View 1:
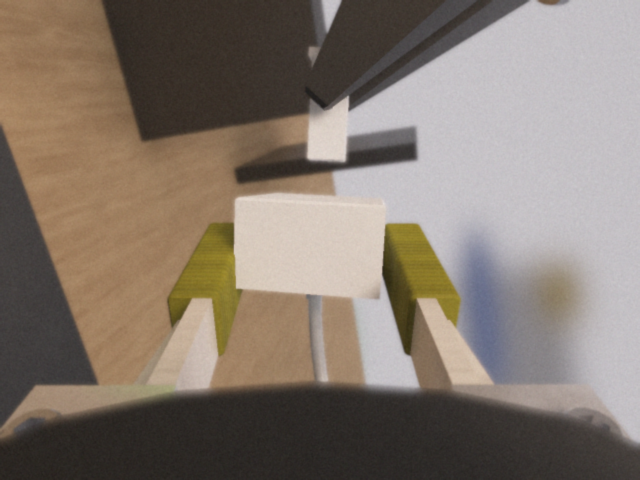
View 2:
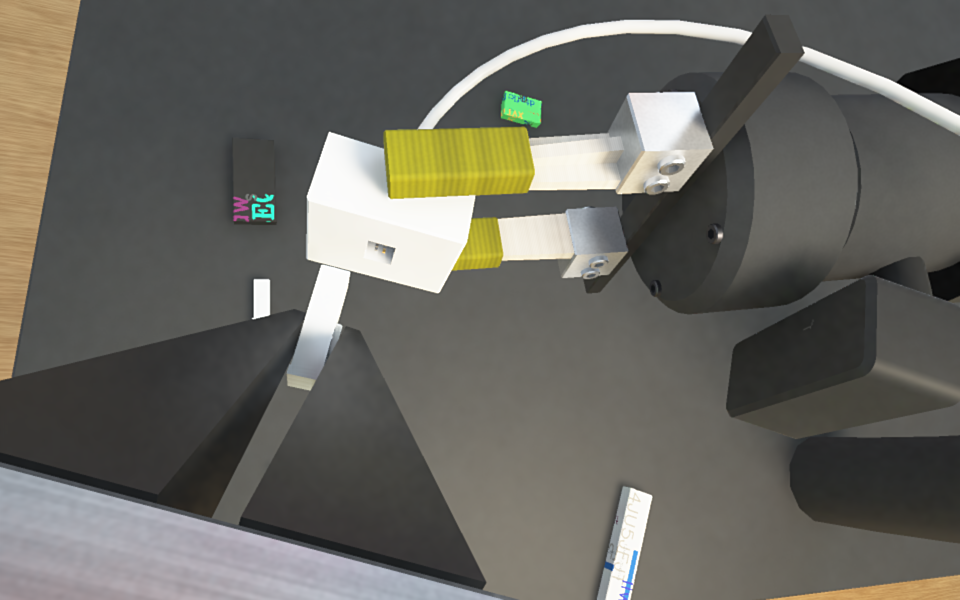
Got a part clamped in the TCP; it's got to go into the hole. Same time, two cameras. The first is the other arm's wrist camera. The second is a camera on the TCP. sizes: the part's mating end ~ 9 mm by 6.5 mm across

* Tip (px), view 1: (326, 160)
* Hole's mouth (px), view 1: (318, 197)
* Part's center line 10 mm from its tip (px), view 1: (328, 120)
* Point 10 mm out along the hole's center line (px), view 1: (320, 155)
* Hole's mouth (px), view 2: (379, 253)
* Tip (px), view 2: (335, 275)
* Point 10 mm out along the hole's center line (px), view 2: (370, 288)
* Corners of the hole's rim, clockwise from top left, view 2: (367, 240), (396, 248), (390, 264), (363, 257)
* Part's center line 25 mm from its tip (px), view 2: (305, 376)
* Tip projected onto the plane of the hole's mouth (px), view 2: (344, 242)
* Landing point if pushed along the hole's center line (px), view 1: (325, 196)
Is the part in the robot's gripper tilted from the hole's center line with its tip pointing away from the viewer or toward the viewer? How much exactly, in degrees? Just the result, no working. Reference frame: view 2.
0.0°
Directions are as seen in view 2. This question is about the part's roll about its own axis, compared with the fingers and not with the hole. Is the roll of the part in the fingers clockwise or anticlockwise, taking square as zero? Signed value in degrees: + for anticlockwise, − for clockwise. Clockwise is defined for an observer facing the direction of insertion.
0.0
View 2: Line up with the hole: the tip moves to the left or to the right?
Right
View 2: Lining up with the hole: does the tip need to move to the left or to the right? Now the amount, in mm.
Right, 8.6 mm
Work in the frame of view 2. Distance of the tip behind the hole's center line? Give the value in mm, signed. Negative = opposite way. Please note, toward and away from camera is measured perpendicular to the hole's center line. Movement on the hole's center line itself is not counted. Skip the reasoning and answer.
-0.3
